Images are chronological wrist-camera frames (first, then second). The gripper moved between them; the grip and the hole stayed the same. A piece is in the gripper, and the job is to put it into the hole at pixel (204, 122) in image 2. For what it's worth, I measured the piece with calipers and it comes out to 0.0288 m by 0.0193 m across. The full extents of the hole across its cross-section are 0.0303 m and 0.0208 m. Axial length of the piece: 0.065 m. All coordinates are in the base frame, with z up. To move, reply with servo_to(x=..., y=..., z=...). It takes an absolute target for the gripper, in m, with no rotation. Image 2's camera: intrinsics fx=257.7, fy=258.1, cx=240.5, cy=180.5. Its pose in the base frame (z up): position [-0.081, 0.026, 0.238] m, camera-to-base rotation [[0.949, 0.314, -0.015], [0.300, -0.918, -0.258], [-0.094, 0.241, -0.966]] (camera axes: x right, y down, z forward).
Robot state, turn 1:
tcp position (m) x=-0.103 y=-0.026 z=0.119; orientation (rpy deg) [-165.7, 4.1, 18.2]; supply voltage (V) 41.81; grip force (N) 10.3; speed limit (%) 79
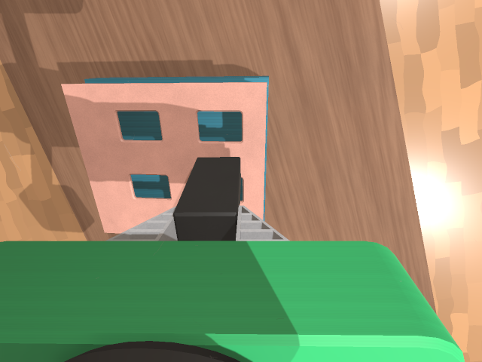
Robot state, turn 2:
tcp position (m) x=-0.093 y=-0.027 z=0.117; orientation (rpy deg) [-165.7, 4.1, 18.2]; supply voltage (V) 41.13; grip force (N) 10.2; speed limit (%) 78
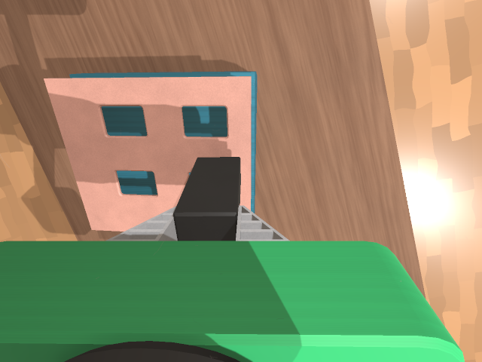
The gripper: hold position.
servo_to(x=-0.093, y=-0.027, z=0.117)
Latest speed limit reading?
78%
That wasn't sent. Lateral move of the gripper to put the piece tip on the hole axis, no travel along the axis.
servo_to(x=-0.112, y=-0.003, z=0.123)
